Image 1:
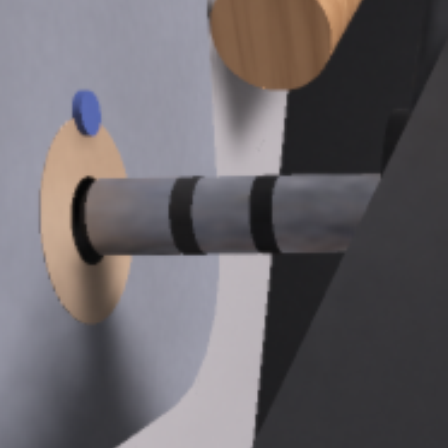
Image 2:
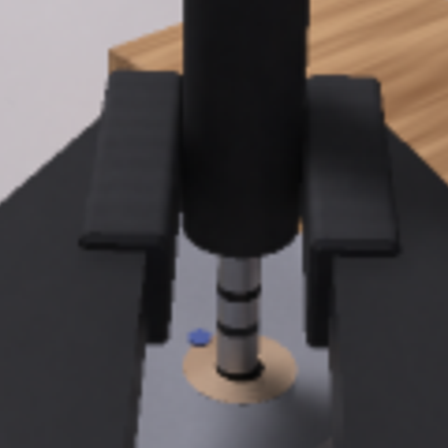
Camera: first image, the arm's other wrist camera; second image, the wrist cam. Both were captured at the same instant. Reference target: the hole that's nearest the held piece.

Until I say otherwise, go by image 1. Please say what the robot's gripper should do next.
It's lined up and straight, so guide it straight in.
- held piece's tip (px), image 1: (92, 217)
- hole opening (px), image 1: (90, 221)
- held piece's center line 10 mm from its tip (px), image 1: (312, 213)
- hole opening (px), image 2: (239, 367)
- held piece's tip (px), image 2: (236, 365)
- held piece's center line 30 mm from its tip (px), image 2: (245, 42)
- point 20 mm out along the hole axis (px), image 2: (252, 159)
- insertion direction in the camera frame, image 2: [-0.05, 0.87, 0.49]
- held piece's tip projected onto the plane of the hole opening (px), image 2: (236, 367)
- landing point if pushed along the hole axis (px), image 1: (88, 217)
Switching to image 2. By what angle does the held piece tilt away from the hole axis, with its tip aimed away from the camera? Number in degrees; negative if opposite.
+0.8
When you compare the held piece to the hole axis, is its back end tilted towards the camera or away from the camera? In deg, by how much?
towards, 0.8°
